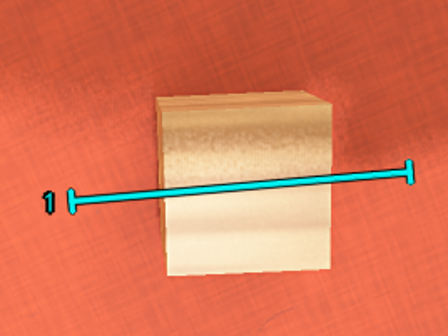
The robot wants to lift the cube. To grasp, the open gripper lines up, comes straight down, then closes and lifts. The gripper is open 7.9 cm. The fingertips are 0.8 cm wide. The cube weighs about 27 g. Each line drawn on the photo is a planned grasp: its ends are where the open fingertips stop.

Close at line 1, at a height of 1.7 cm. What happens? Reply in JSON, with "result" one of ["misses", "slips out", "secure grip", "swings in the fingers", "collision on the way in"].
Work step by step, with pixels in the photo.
Open fingertips: (71, 201) and (409, 172)
Way in: clear.
The fingers overlap it by 1.9 cm from their tips.
Width at the pads: 3.5 cm
Once gripped, the pads press on it head-on.
Weight: about 27 g
Center of mass: (238, 178), 0.2 cm horizontally from the middle of where it's gripped
The pads can hold that.
Answer: {"result": "secure grip"}
